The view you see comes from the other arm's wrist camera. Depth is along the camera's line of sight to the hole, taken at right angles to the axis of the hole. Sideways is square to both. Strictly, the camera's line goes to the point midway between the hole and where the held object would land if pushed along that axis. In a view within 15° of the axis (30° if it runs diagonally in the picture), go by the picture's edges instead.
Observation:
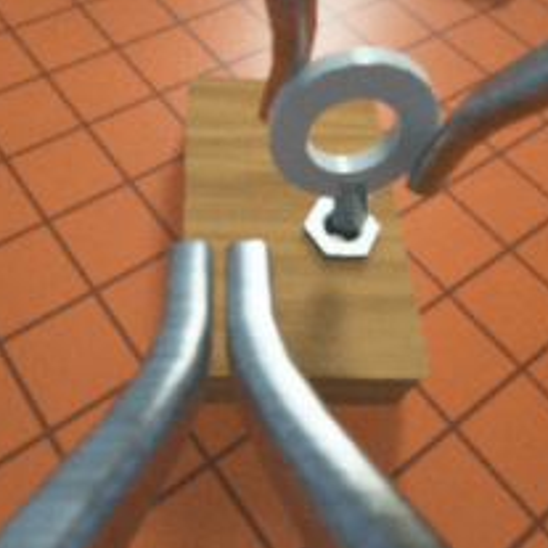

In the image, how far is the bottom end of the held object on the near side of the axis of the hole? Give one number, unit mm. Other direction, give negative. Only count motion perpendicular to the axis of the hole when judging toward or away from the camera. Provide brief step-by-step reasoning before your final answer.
Tip at (350, 217), hole at (342, 225)
Gap along the axis ≈ 10.1 mm
Pushed straight in, it lands at (341, 238)
Its miss has a component of 11.9 px to the near side
Scale that way ≈ 2.72 px/mm
Offset = 11.9 / 2.72 = 4.4 mm
Answer: +4.4

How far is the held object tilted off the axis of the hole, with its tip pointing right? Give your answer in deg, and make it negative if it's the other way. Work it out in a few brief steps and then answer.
Tip at (350, 217)
50 mm back along its center line: (351, 59)
If it were straight, that would be at (412, 74)
The difference has a component of 62.3 px left
At about 4.84 px/mm, that's 62.3 / 4.84 = 12.9 mm
Its upper end leans asin(12.9 / 50) = 15° that way, so its tip points right
Answer: +15

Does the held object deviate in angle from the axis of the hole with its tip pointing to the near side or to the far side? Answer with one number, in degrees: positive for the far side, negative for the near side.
-1

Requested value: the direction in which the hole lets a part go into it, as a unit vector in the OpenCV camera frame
[-0.08, 0.52, 0.85]

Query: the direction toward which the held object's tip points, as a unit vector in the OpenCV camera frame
[0.15, 0.61, 0.78]
